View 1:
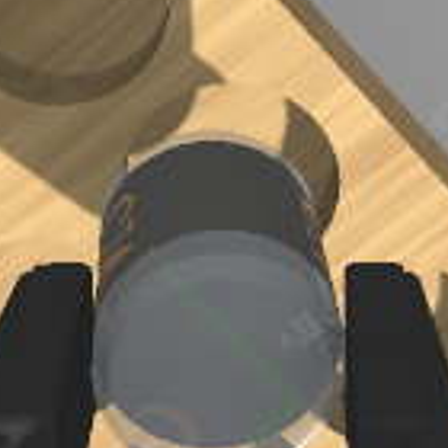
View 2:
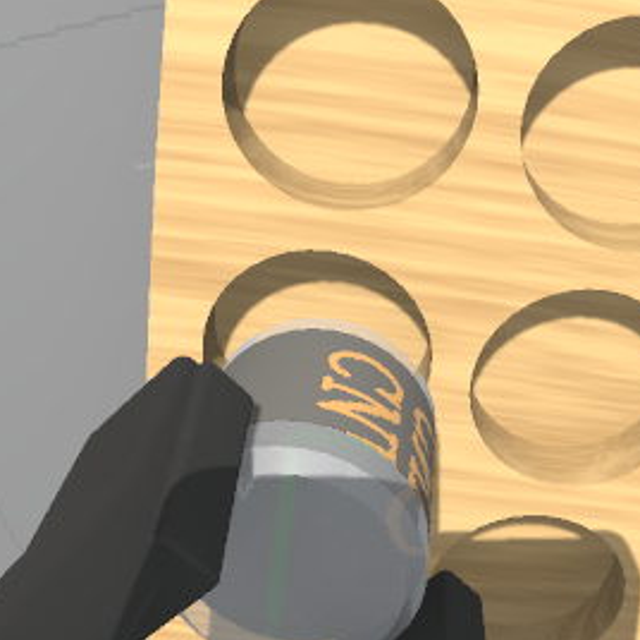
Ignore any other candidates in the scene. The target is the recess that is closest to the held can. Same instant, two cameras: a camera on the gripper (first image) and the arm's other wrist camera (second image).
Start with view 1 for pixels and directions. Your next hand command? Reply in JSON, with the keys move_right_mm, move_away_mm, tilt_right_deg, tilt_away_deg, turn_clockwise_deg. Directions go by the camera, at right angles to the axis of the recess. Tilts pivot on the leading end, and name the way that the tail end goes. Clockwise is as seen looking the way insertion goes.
{"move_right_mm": 3.3, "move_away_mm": 0.4, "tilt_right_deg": -4, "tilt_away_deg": 0, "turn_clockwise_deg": 0}
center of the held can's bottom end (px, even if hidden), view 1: (207, 220)
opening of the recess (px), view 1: (230, 185)
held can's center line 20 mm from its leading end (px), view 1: (214, 299)
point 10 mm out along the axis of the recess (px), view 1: (230, 218)
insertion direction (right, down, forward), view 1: [-0.02, -0.25, 0.97]
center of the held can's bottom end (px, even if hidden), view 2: (324, 414)
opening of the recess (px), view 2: (316, 356)
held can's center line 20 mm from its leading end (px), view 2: (305, 495)
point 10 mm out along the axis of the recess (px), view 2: (310, 392)
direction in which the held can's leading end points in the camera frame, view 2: [0.09, -0.49, 0.87]
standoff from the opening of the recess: 11.3 mm
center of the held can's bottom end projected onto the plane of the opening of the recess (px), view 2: (329, 374)
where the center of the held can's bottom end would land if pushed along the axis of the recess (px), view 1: (209, 182)

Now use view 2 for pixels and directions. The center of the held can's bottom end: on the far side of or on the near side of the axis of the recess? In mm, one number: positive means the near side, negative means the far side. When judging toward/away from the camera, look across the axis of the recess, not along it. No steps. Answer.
-2.4

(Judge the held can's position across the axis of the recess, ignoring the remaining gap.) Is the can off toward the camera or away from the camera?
away from the camera
